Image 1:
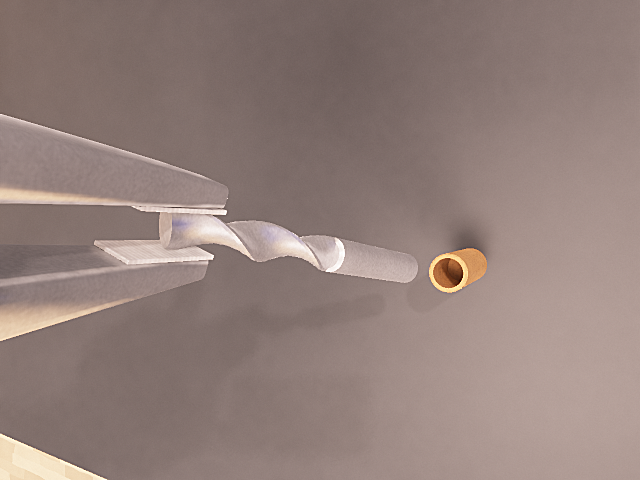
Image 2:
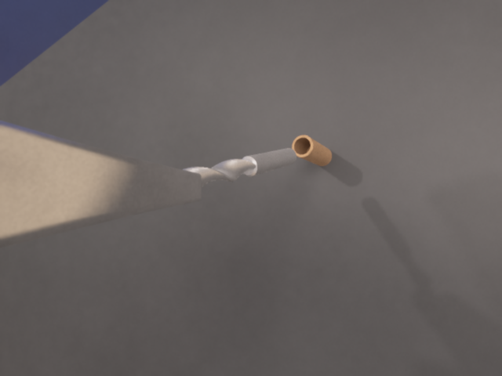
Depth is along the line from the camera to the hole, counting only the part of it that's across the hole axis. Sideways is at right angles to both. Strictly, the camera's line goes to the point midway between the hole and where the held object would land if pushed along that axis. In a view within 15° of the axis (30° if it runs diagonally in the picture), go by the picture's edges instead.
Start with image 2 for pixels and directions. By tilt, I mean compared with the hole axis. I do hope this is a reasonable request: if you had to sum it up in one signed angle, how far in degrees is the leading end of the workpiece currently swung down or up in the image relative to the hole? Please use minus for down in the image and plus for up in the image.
+15.8°
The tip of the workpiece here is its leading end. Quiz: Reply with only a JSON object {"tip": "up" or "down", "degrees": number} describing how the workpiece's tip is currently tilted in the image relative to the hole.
{"tip": "up", "degrees": 15.8}
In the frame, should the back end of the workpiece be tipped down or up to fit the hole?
up
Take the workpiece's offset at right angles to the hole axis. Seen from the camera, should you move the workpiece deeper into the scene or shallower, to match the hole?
Deeper
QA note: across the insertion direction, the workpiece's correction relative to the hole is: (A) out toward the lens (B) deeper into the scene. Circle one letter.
B
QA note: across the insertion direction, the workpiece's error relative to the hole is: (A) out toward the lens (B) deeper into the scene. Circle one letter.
A
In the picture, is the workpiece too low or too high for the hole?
It's too low in the picture.
